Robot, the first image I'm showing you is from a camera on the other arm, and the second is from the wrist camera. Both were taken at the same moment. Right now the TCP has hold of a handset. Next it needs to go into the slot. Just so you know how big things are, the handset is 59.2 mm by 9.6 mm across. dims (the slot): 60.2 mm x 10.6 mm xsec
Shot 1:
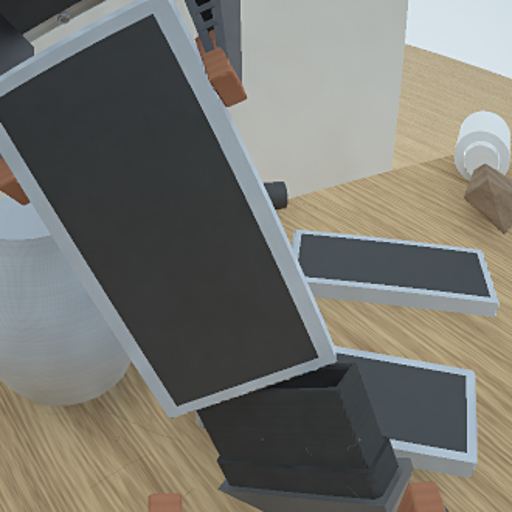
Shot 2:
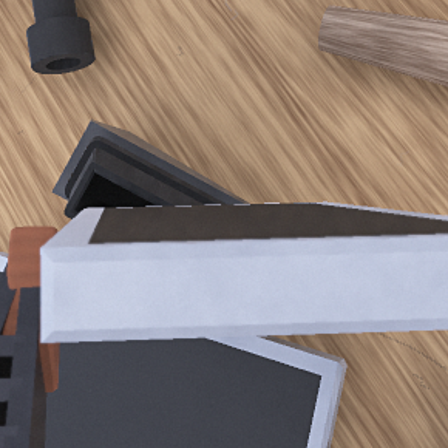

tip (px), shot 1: (251, 385)
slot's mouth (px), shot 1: (265, 378)
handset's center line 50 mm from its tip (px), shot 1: (184, 259)
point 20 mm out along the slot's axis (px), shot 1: (242, 328)
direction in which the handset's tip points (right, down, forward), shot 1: [0.43, 0.74, 0.52]
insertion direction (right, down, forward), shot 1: [0.41, 0.82, 0.39]
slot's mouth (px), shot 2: (191, 249)
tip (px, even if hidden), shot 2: (206, 224)
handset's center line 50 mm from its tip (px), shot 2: (233, 239)
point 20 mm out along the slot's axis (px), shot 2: (198, 270)
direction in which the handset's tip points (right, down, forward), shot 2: [-0.04, 0.14, 0.99]
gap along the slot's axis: 2.7 mm
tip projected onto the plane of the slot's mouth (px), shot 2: (205, 222)
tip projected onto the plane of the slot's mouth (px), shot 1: (255, 391)
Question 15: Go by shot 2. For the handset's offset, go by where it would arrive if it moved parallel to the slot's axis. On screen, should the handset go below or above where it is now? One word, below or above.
below
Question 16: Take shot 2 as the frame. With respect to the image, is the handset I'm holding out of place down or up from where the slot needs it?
up
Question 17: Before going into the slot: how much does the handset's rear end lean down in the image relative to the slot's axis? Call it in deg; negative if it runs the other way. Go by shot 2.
-9
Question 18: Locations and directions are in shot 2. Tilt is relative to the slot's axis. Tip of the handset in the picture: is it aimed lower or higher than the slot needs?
lower
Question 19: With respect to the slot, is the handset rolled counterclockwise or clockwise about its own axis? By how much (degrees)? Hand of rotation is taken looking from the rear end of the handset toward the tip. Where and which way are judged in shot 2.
counterclockwise, 30°
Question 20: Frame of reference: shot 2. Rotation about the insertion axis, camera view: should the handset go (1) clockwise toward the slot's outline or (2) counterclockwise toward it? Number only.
1
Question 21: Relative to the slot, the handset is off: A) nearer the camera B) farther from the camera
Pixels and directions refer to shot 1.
A
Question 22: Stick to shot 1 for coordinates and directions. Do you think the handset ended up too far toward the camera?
Yes
